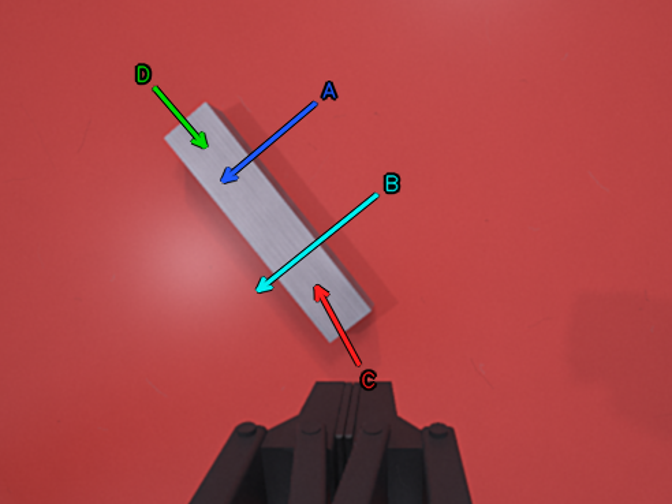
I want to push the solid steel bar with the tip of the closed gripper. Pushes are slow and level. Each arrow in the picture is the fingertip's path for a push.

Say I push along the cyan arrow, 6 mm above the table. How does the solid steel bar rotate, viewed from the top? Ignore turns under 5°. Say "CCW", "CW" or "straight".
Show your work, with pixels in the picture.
The push goes from (376, 195) to (258, 289).
In the picture, it goes mostly left.
The center of mass is at (275, 225).
The push's line passes below the center of mass.
Pushing left, below the center of mass, turns it clockwise.
Answer: CW
